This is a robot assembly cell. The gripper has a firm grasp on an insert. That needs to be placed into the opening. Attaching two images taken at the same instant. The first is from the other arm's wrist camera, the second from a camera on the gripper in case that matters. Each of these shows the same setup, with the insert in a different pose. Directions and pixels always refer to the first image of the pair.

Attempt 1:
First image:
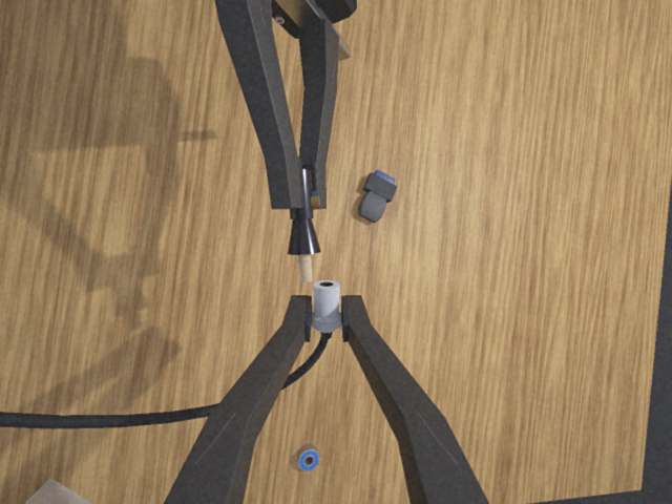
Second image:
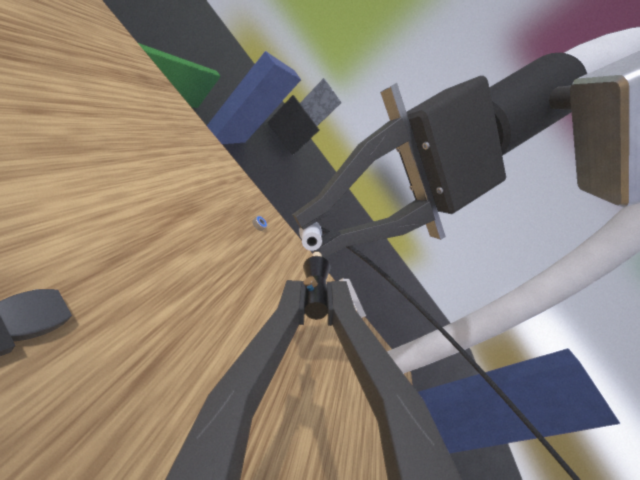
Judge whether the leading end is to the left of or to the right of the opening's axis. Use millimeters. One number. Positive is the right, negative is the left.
-10
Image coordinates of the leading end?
(306, 281)
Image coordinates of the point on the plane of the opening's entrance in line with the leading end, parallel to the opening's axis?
(306, 283)

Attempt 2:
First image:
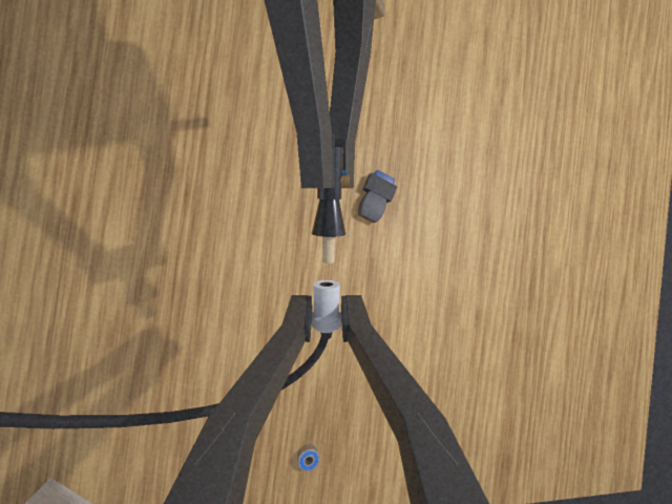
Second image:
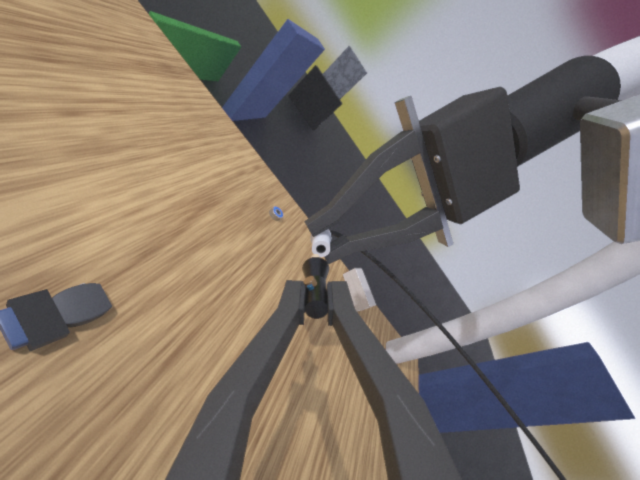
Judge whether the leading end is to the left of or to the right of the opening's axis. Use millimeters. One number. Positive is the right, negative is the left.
1
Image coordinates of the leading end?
(328, 261)
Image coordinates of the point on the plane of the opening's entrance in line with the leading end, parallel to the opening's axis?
(328, 281)

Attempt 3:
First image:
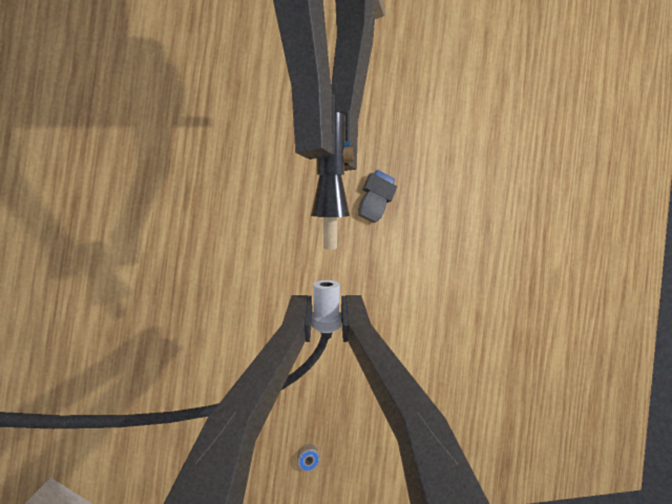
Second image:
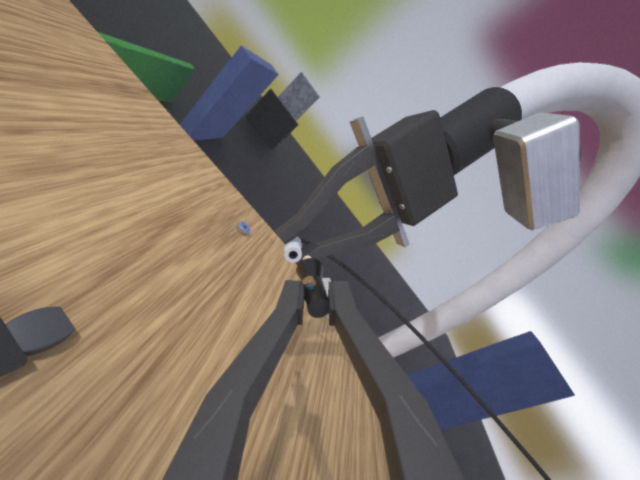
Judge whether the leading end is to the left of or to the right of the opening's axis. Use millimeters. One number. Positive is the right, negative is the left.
2
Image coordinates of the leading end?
(330, 248)
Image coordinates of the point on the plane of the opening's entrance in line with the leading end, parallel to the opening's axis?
(329, 291)

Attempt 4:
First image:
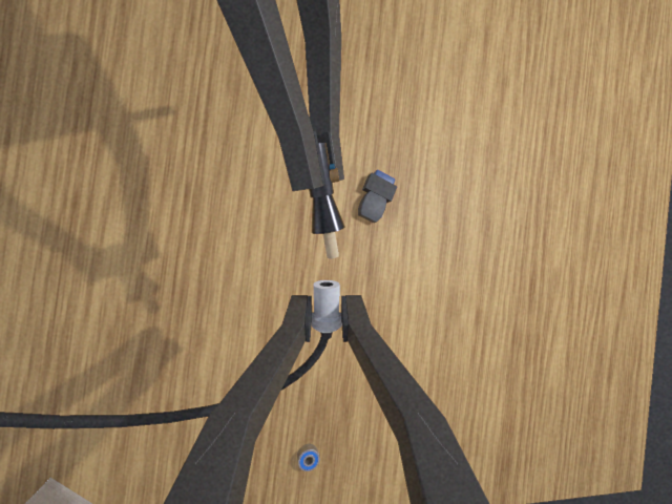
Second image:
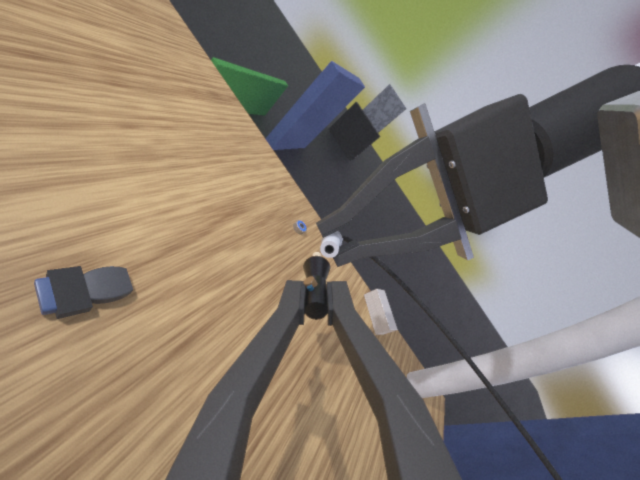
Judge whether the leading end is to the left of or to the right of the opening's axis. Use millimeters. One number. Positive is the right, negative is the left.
3
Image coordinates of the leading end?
(333, 256)
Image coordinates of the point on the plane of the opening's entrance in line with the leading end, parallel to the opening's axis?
(332, 280)

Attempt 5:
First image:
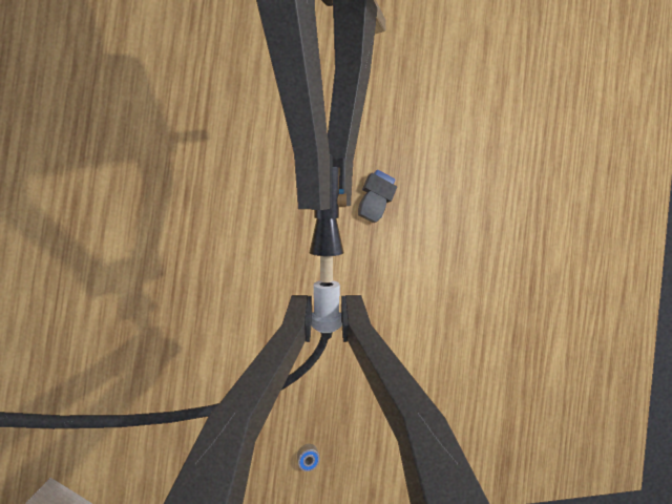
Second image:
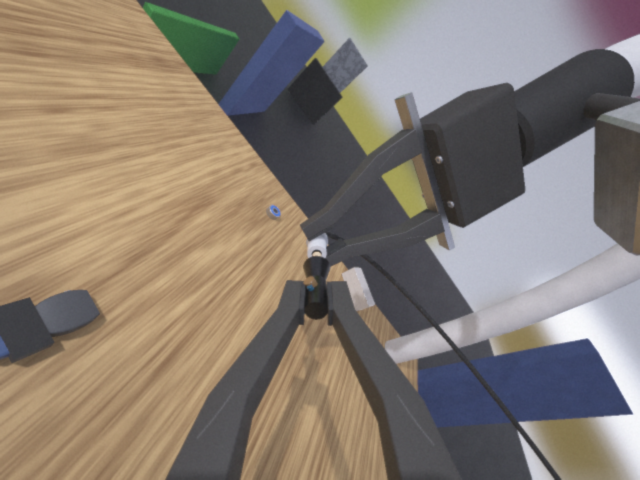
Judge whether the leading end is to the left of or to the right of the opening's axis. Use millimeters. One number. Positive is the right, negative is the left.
0
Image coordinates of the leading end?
(326, 280)
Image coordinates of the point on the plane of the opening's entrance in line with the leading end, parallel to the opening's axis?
(326, 284)
